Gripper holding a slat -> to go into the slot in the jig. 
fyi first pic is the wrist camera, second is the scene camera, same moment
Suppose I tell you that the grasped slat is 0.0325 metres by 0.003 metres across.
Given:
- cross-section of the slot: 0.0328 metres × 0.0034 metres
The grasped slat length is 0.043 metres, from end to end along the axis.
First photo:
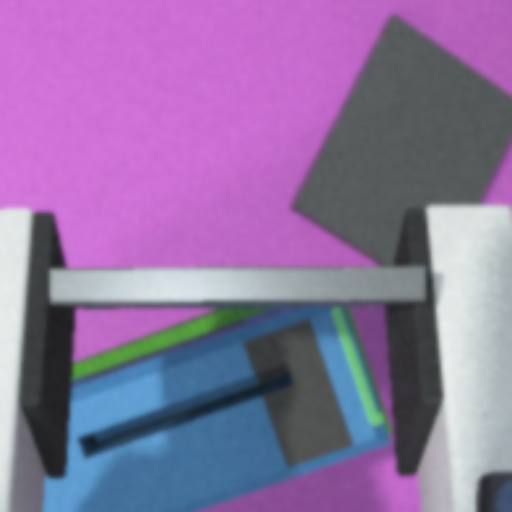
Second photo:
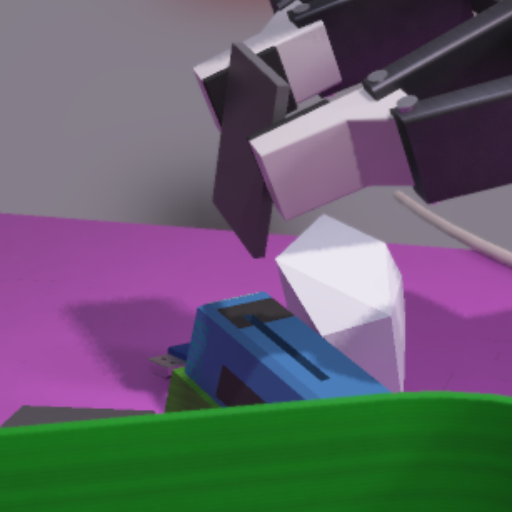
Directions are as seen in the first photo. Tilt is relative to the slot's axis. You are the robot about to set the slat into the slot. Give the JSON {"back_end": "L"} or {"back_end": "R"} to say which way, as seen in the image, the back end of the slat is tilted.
{"back_end": "R"}

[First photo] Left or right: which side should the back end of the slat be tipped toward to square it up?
Left

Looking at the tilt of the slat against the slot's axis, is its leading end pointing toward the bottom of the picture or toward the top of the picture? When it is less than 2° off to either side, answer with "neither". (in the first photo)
Down

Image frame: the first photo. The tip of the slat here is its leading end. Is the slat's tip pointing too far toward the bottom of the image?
Yes

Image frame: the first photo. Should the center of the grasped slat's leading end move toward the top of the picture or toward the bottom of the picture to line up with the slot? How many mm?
17.9 mm down

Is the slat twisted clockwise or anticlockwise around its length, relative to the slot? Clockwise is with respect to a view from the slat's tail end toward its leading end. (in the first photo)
Clockwise

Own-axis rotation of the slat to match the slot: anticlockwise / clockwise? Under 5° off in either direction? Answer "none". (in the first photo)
Anticlockwise
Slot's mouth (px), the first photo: [185, 411]
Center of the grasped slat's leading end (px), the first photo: [220, 295]
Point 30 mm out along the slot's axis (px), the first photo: [176, 442]
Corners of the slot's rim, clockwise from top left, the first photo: [76, 437], [286, 363], [294, 384], [84, 459]
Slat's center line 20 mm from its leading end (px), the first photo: [227, 291]
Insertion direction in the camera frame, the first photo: [0.01, -0.07, 1.00]
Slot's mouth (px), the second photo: [285, 346]
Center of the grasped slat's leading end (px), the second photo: [237, 229]
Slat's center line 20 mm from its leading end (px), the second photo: [247, 153]
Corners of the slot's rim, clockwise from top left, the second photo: [242, 316], [252, 313], [330, 378], [321, 381]
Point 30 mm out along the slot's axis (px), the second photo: [309, 245]
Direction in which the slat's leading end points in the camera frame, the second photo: [-0.13, 0.90, 0.41]
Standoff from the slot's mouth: 31.1 mm
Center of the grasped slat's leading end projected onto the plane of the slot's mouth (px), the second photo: [214, 335]
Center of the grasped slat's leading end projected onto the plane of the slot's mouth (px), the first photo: [222, 288]

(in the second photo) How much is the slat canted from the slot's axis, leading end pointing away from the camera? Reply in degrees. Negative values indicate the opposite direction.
-1
